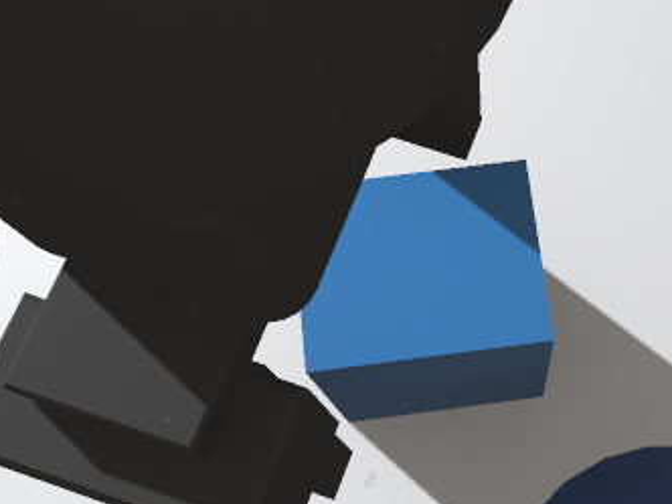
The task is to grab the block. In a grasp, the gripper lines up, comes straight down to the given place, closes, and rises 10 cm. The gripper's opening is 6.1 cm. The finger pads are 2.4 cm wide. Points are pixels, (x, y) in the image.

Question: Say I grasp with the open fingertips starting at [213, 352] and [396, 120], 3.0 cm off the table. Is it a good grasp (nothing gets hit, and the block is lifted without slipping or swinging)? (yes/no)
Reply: no
